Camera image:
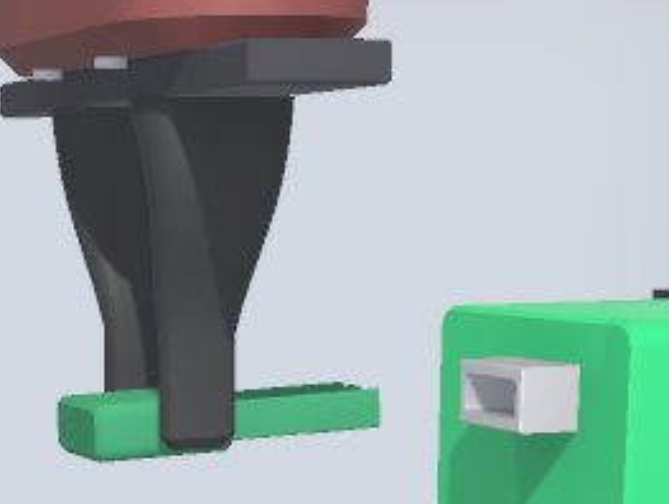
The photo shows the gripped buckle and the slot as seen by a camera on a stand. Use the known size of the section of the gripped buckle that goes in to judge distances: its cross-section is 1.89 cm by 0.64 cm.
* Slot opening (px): x=489, y=395
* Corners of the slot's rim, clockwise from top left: x=465, y=371, x=516, y=379, x=514, y=420, x=464, y=411
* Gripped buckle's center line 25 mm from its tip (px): x=221, y=416
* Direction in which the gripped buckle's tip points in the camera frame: [0.95, -0.13, 0.27]
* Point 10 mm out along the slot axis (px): x=437, y=397
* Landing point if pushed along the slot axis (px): x=502, y=398

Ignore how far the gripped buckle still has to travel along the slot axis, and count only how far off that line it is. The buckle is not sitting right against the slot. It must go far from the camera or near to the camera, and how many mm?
Far from the camera, by 5 mm.

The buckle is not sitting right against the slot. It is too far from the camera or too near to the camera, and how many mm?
Too near to the camera, by 5 mm.

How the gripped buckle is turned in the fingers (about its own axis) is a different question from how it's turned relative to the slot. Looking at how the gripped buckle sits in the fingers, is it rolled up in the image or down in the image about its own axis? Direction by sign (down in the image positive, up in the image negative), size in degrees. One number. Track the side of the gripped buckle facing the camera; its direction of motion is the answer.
0

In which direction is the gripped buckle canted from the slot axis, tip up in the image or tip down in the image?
Up
